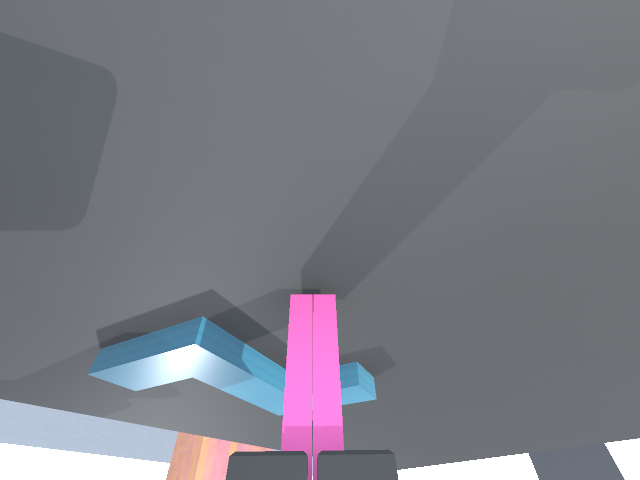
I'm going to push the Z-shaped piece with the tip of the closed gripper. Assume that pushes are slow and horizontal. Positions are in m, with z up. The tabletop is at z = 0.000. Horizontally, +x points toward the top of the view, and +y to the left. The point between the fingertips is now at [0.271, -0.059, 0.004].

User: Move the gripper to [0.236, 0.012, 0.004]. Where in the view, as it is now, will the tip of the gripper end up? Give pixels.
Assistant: [157, 352]

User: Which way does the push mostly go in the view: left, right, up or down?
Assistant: left

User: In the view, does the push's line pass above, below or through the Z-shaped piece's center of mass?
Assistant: Above it

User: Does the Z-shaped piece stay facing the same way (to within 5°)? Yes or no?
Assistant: No

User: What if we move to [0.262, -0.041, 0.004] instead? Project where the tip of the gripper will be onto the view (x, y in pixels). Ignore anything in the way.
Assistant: [267, 321]

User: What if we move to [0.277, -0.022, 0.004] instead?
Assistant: [209, 298]
